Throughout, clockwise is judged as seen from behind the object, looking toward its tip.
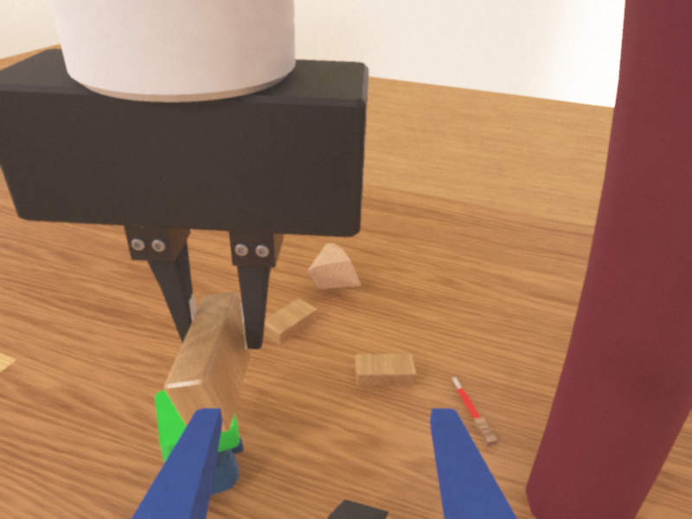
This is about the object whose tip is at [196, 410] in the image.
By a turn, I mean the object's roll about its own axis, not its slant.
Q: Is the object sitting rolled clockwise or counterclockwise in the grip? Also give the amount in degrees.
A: Clockwise, 15°

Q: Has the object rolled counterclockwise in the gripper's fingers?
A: No
